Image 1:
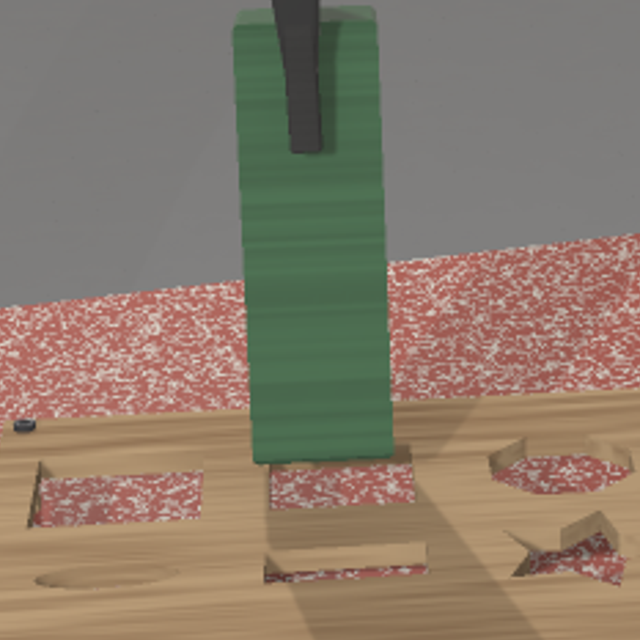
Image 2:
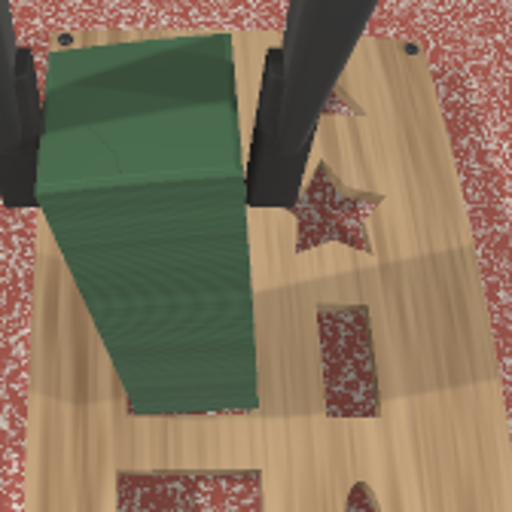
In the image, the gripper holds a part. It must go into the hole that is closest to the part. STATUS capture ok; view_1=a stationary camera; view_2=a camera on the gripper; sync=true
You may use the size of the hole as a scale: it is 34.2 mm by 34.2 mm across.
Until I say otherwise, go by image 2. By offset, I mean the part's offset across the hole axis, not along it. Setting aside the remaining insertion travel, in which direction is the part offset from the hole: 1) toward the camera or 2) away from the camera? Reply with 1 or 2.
1

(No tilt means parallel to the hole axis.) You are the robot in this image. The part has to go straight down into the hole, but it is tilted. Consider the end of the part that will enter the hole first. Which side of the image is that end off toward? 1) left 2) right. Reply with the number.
2

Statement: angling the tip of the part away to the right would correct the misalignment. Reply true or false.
false

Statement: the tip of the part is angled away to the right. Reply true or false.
true

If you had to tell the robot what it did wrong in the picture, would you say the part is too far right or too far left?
I'd say it's too far right.

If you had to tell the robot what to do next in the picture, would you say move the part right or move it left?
I'd say move it left.

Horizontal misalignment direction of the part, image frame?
right
